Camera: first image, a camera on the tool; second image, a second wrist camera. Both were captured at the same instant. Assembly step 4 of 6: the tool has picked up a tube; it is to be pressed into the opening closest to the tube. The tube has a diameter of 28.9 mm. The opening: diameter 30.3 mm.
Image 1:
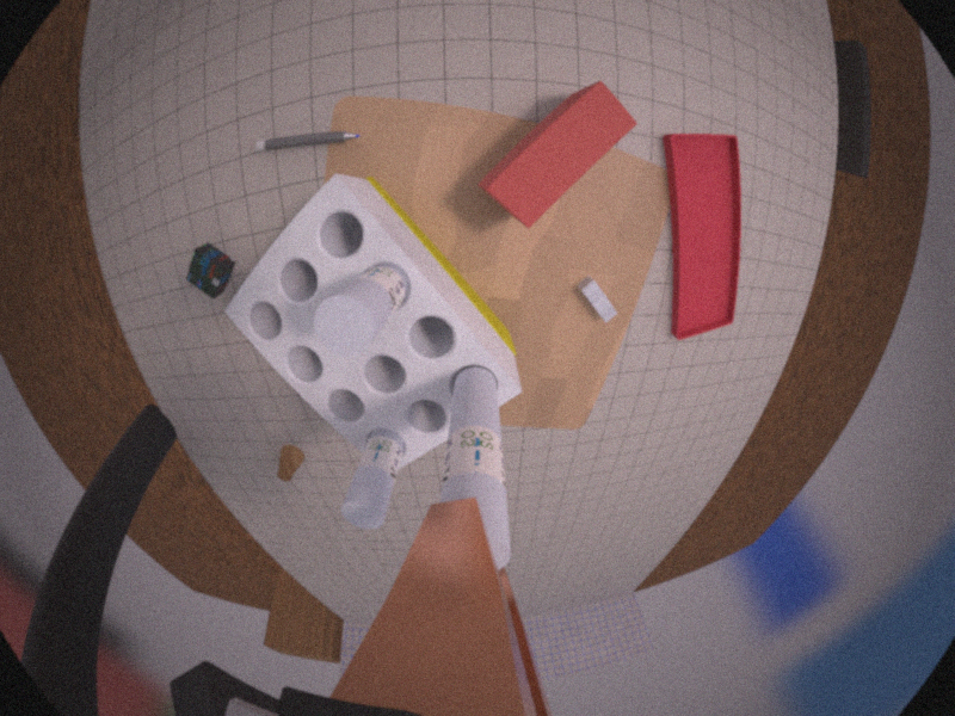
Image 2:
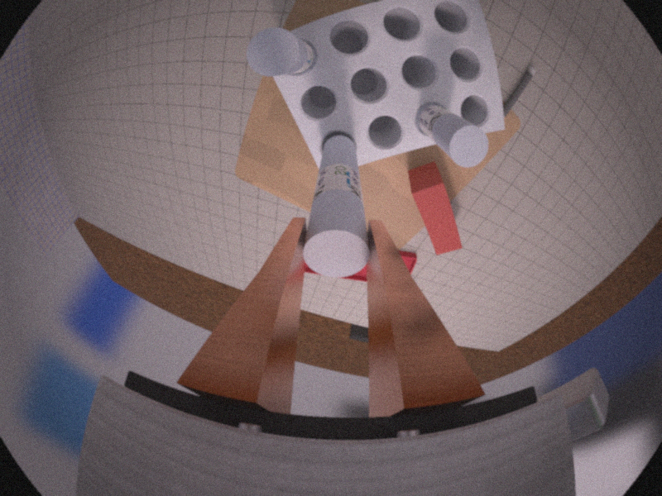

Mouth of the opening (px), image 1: (473, 386)
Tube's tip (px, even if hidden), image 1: (475, 385)
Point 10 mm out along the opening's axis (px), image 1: (473, 393)
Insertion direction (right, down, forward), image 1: [0.00, -0.42, 0.91]
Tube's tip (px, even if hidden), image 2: (339, 150)
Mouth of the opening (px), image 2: (337, 147)
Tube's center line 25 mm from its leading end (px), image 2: (339, 160)
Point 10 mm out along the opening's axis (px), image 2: (337, 151)
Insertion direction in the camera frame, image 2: [0.04, -0.68, 0.73]
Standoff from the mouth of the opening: 2 mm
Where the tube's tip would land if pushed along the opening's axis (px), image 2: (339, 149)
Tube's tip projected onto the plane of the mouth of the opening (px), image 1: (475, 383)
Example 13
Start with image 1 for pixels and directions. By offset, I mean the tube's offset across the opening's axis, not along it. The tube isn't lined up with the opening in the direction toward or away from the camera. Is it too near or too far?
Too near
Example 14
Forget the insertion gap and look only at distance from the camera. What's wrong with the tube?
Too close to the camera.
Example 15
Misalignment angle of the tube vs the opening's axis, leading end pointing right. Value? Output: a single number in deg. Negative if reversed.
0
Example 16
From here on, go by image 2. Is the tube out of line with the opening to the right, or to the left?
right
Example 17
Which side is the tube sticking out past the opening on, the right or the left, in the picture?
right
